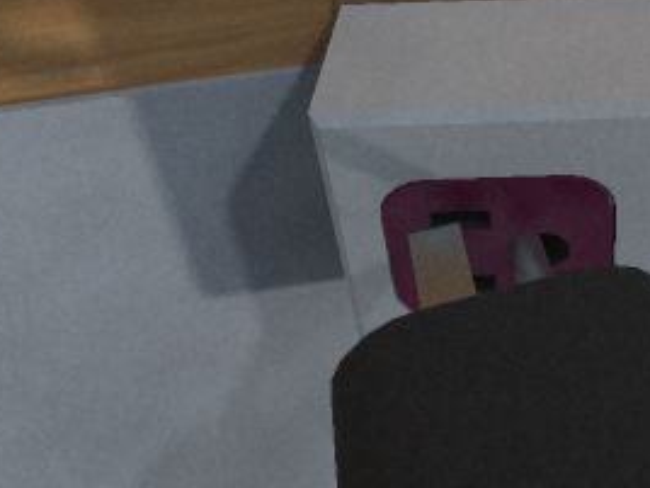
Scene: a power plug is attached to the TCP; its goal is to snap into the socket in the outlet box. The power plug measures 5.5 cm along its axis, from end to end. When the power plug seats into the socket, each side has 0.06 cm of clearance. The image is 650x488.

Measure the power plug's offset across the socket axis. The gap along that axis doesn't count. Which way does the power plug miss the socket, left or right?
left
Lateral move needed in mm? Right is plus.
3.0 mm
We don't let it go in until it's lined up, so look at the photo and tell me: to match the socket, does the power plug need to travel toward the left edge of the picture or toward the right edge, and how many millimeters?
Toward the right edge, 3.0 mm
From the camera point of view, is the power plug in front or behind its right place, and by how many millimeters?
In front, 4.2 mm
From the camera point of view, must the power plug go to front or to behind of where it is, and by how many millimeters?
To behind, 4.2 mm
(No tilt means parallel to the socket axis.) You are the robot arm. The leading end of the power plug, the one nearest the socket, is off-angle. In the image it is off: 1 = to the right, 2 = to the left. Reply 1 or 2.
2
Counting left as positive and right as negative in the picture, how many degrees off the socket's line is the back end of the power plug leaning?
-14°
